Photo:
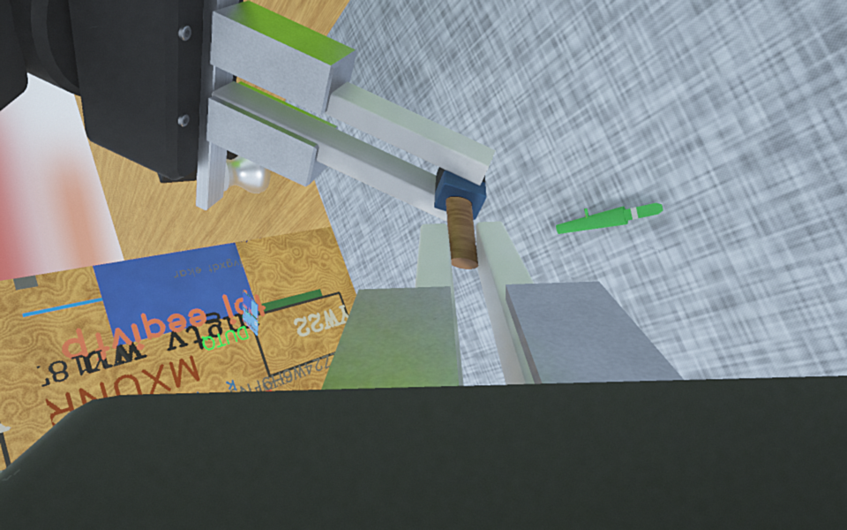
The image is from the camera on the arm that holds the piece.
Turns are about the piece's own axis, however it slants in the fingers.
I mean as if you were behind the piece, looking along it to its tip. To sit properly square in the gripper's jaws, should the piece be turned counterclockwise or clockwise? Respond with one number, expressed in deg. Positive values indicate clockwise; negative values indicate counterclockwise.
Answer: -17
